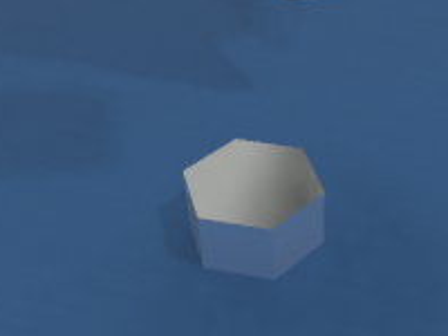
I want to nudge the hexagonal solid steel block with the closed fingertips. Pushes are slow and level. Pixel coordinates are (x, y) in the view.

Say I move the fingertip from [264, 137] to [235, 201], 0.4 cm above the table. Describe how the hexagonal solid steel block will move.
It slides, and turns counterclockwise by about 20° (seen from above).
